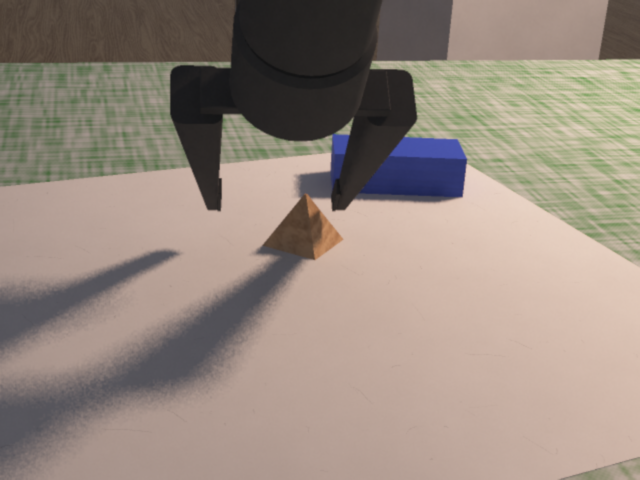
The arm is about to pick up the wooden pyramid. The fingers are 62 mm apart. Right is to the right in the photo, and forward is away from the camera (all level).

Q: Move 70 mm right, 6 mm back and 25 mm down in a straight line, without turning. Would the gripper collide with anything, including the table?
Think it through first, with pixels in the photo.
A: Path of the gripper's tip: (276, 204) to (398, 254)
Height above the table: 23 mm to -2 mm
After 39 mm, a finger hits the wooden pyramid at (284, 223).
Answer: Yes.
